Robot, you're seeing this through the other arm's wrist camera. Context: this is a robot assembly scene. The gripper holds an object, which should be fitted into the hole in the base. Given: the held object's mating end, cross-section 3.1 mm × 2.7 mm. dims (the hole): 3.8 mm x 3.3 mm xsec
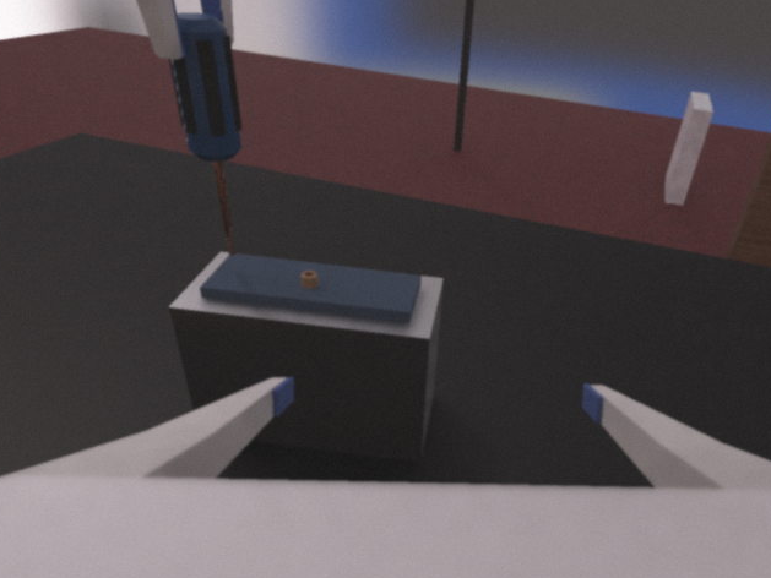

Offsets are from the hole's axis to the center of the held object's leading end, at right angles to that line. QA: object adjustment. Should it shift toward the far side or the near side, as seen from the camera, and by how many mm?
Near side, 17.3 mm
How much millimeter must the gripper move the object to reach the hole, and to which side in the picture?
28.4 mm to the right
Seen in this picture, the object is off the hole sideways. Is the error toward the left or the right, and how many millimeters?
Toward the left, 28.4 mm
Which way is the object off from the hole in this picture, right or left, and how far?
Left, 28.4 mm
